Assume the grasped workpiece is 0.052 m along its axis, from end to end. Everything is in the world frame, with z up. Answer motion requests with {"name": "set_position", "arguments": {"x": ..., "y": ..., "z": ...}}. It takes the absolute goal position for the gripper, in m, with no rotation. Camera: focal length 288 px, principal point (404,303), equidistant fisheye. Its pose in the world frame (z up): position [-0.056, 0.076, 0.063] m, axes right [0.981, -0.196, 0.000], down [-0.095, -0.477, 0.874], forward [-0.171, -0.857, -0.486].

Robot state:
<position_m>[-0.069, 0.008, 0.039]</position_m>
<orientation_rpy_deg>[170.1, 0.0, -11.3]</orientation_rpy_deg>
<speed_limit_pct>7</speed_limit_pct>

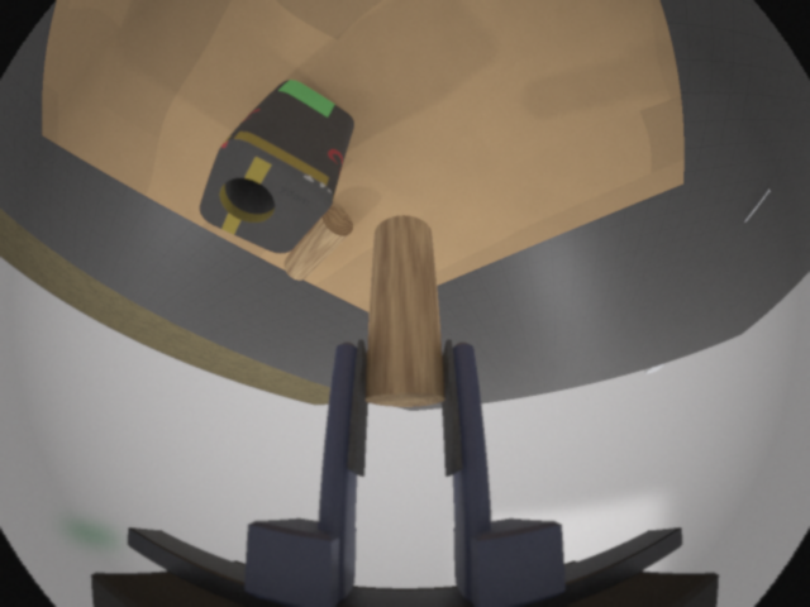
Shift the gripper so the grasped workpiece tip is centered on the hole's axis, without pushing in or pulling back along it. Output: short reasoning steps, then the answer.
Now at [-0.069, 0.008, 0.039]
Move by [-0.044, 0.028, 0.000]
x: -0.069 - 0.044 = -0.113
y: 0.008 + 0.028 = 0.036
z: 0.039 + 0.000 = 0.039
=> {"name": "set_position", "arguments": {"x": -0.113, "y": 0.036, "z": 0.039}}

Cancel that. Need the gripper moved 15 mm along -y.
{"name": "set_position", "arguments": {"x": -0.069, "y": -0.007, "z": 0.039}}

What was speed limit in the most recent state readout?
7%
